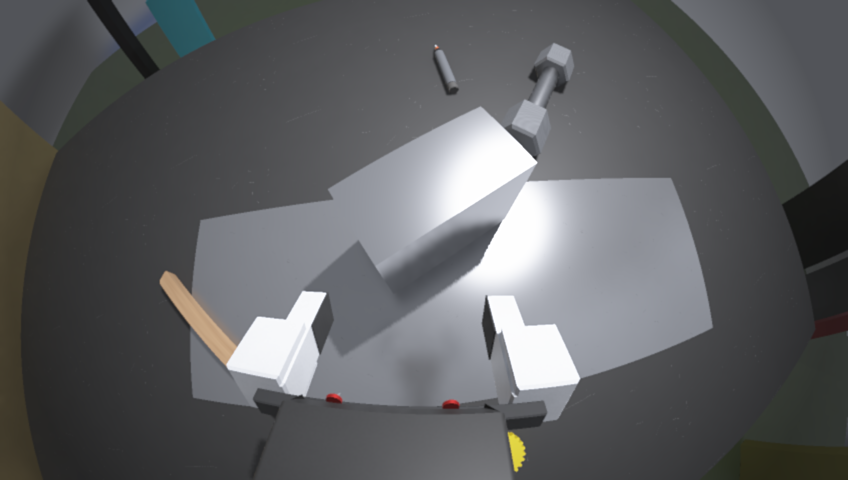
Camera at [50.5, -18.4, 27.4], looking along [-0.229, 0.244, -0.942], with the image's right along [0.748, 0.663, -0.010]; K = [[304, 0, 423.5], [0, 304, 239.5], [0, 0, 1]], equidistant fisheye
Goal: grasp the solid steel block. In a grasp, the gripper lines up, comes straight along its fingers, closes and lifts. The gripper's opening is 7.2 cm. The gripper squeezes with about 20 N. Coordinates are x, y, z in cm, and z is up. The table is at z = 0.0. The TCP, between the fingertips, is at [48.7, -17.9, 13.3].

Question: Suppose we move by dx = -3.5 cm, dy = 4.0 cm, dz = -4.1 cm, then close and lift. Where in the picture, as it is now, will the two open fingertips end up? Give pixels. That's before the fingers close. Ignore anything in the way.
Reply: [356, 233] and [467, 234]

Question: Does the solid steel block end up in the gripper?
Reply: No

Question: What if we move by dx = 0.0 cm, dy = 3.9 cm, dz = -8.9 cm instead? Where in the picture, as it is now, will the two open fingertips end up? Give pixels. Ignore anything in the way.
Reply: [400, 284] and [493, 284]

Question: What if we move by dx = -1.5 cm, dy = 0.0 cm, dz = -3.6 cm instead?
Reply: [332, 296] and [452, 300]
